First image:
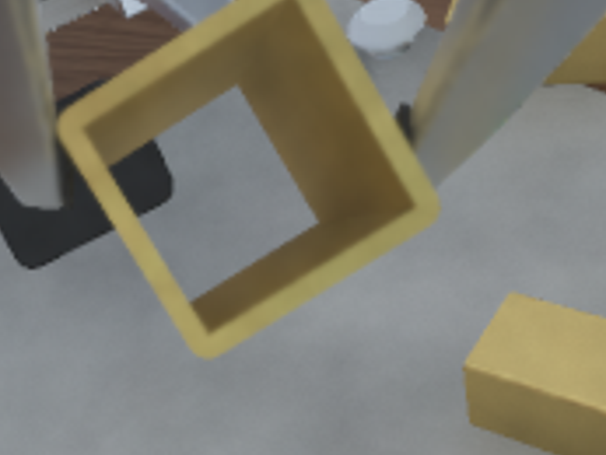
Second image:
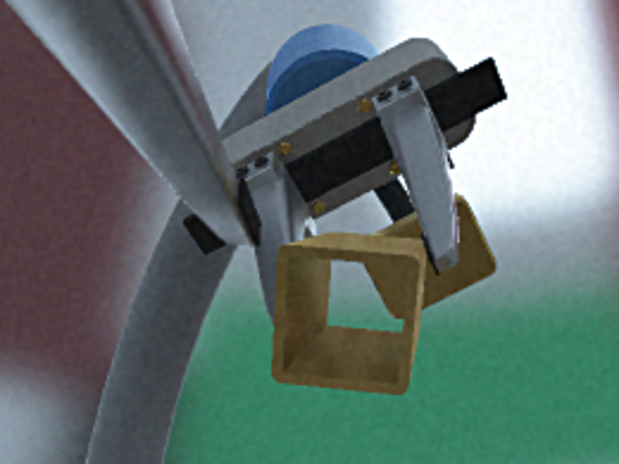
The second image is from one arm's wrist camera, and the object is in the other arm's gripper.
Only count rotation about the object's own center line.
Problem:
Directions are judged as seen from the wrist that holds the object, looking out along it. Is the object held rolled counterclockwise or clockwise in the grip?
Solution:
Counterclockwise
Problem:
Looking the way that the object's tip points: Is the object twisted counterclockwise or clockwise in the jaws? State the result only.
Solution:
Counterclockwise
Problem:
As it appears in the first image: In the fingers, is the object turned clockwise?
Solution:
No
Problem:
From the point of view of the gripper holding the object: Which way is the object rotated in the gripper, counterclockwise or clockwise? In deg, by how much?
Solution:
31° counterclockwise
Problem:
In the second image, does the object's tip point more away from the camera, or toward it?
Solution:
Toward
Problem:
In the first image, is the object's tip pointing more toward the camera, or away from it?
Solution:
Away
